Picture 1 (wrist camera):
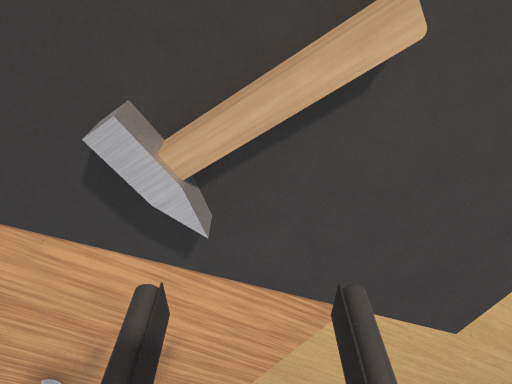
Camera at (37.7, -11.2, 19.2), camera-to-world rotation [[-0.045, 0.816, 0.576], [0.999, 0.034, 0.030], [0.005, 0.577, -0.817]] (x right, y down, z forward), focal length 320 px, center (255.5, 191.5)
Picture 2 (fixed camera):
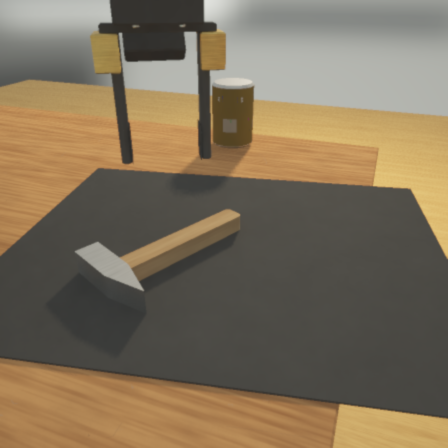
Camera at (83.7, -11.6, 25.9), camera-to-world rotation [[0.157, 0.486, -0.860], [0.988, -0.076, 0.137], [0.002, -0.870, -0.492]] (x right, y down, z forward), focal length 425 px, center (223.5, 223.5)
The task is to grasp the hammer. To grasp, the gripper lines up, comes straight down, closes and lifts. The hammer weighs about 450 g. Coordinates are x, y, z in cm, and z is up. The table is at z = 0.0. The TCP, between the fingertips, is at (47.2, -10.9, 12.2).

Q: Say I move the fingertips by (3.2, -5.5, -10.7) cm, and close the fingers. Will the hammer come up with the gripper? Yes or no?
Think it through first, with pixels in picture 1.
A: Open fingertips: (125, 191) and (212, 192)
Their height above the table: 1.5 cm
Way in: clear.
The fingers overlap it by 1.1 cm from their tips.
Width at the pads: 3.5 cm
Once gripped, the pads press on it about 10° from head-on.
Weight: about 450 g
Center of mass: (164, 162), 2.2 cm horizontally from the middle of where it's gripped
The pads can hold that.
Answer: Yes

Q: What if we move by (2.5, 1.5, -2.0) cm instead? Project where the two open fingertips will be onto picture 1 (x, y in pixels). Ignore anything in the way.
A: (216, 297) and (347, 297)

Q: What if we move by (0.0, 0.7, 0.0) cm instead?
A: (187, 299) and (354, 300)

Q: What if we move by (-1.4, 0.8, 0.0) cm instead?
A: (186, 271) and (366, 272)
